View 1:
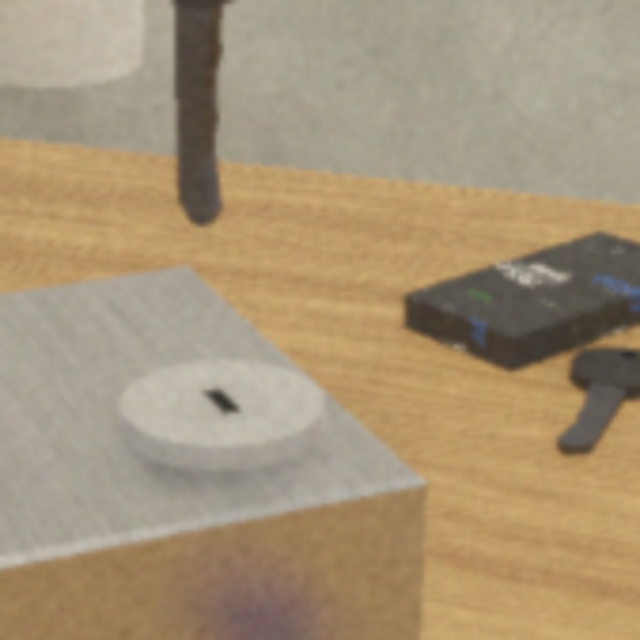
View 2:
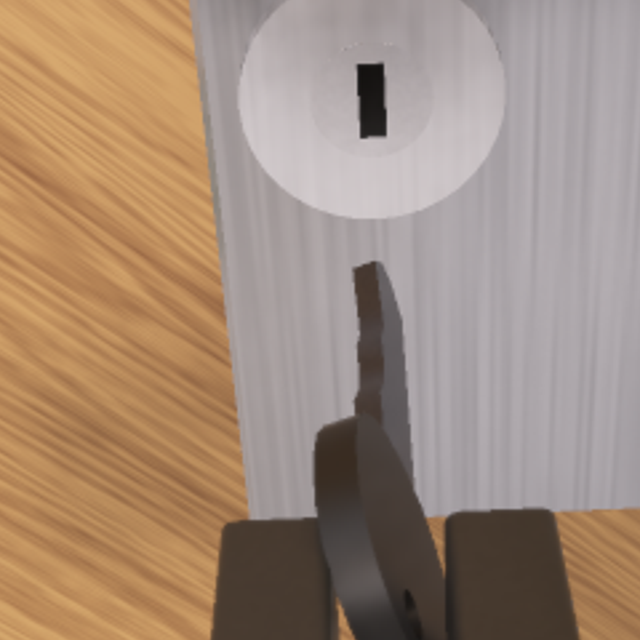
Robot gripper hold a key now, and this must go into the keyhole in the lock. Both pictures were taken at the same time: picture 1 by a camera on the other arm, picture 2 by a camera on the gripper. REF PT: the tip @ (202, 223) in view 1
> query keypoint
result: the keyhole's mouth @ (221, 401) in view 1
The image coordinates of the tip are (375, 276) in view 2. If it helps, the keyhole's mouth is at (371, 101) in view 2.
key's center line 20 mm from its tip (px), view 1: (200, 97)
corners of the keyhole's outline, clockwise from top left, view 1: (200, 391), (220, 388), (243, 411), (223, 414)
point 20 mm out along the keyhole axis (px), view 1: (220, 281)
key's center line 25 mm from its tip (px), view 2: (381, 413)
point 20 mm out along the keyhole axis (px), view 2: (376, 176)
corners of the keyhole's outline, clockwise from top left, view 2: (356, 64), (384, 62), (387, 136), (360, 138)
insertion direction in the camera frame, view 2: [0.01, -0.55, 0.83]
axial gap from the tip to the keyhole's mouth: 26 mm
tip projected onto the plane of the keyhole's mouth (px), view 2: (370, 168)
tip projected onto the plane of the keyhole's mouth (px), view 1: (204, 379)

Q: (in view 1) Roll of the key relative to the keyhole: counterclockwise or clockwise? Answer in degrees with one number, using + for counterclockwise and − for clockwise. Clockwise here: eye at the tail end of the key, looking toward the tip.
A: 19

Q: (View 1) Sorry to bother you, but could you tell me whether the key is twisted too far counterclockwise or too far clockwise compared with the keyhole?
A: Counterclockwise

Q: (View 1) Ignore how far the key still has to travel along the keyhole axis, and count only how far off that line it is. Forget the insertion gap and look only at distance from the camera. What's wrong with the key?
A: Too far from the camera.

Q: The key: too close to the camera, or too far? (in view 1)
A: Too far

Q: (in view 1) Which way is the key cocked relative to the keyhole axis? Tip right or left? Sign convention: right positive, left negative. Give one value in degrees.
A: 0

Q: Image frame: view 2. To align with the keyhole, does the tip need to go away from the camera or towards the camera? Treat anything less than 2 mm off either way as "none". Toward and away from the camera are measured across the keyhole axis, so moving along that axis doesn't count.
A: towards

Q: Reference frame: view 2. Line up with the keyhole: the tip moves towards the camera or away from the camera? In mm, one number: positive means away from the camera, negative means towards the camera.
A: -9
